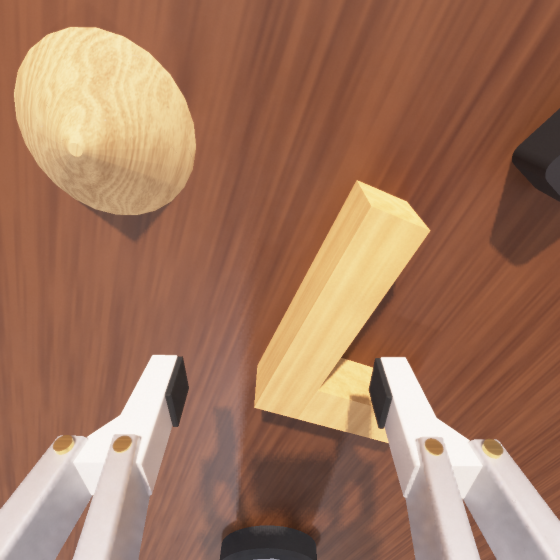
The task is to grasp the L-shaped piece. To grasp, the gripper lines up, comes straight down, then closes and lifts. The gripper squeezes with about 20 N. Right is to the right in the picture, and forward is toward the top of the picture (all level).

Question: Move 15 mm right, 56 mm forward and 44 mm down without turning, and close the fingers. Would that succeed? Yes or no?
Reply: No

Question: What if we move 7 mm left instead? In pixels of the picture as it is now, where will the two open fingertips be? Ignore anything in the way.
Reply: [167, 371] and [352, 373]

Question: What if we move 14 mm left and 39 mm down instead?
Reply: [173, 305] and [320, 306]

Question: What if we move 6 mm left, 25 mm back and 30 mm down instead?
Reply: [194, 360] and [336, 361]

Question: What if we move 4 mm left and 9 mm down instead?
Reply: [181, 353] and [355, 354]

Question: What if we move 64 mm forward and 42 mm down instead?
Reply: [187, 154] and [371, 156]

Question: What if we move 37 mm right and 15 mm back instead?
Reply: [291, 401] and [464, 402]

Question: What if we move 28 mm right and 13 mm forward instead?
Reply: [265, 344] and [462, 346]

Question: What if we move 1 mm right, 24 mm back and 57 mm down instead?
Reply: [220, 320] and [344, 321]
